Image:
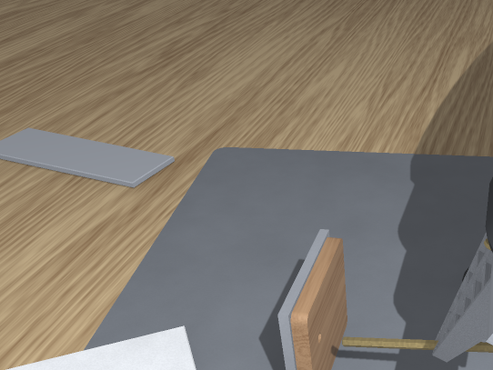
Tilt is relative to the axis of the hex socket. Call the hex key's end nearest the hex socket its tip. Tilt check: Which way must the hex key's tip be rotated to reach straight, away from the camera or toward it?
The tip must be rotated 7.0° toward the camera.
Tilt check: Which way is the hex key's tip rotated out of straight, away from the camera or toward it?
The tip is rotated 7.0° away from the camera.
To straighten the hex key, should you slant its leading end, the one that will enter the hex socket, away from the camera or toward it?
toward
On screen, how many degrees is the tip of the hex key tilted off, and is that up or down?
3.9°, down
